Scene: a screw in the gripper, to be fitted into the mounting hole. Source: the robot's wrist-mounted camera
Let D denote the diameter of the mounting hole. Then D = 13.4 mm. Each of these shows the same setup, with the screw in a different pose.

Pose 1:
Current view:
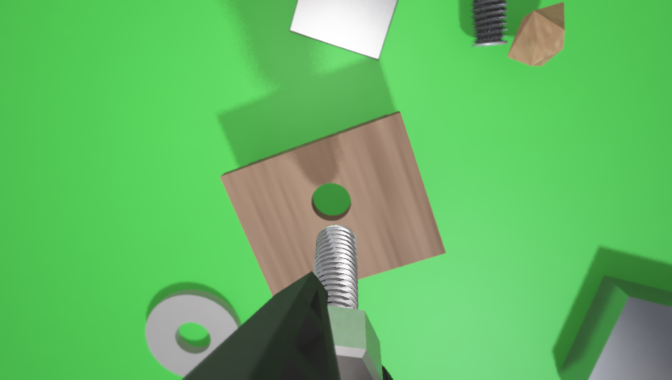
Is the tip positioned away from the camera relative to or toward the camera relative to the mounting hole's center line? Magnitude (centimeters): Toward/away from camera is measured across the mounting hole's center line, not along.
0.40 cm away
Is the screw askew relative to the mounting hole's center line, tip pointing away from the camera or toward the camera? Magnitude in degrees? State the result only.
16 degrees toward
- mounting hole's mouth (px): [331, 202]
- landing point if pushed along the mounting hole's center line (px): [340, 215]

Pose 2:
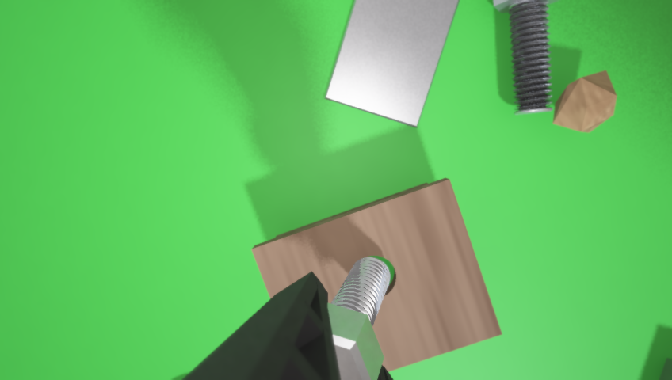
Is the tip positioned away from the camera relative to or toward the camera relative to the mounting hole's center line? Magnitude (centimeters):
0.19 cm toward
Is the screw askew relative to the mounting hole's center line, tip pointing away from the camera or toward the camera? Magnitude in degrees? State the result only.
8 degrees toward
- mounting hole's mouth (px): [374, 277]
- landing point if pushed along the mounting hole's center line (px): [370, 271]

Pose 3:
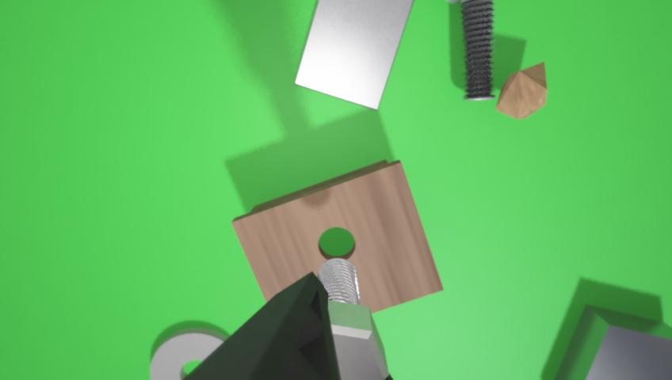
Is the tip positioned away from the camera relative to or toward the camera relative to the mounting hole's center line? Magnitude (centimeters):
0.00 cm
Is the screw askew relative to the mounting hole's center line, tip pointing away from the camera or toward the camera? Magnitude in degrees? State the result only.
0 degrees
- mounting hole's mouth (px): [336, 244]
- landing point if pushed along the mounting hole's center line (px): [336, 244]

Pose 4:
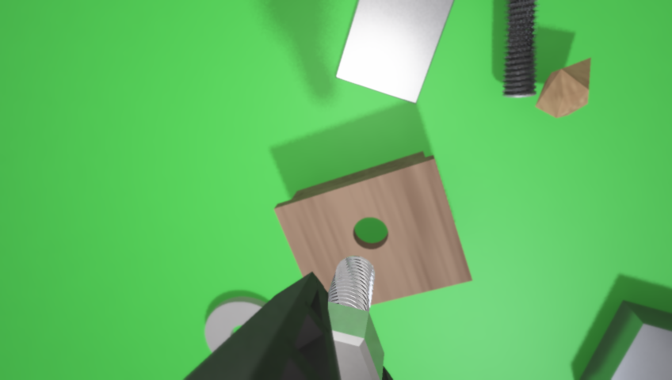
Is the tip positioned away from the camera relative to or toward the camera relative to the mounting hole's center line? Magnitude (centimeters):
0.34 cm toward
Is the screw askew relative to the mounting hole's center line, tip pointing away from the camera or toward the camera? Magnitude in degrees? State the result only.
3 degrees away
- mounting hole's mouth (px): [370, 233]
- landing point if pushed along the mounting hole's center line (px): [364, 224]

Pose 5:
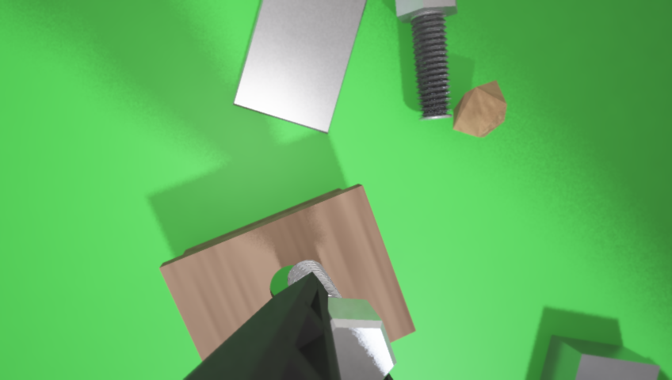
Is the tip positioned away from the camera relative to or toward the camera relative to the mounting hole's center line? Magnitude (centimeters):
0.13 cm toward
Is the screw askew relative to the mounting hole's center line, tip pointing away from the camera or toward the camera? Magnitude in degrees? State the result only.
7 degrees toward
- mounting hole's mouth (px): [292, 286]
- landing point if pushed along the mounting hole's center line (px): [306, 277]
